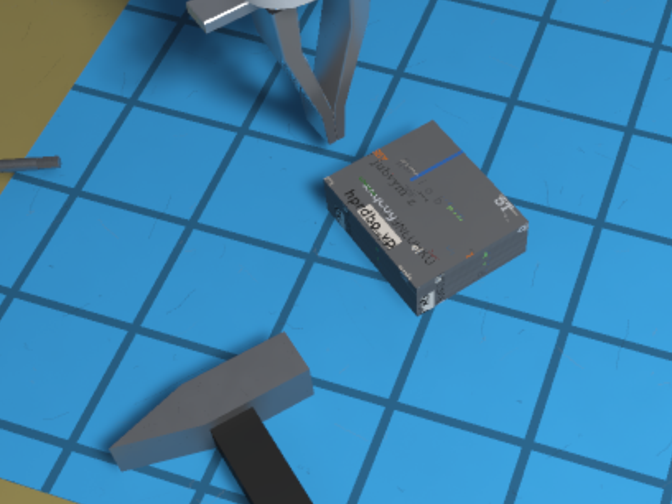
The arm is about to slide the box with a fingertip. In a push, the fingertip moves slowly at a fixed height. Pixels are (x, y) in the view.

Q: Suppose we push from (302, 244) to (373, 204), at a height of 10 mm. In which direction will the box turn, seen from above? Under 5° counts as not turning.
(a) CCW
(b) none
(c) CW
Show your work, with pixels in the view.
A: In the view, it goes mostly right.
The center of mass is at (425, 215).
The push's line passes above the center of mass.
Pushing right, above the center of mass, turns it clockwise.
Answer: c
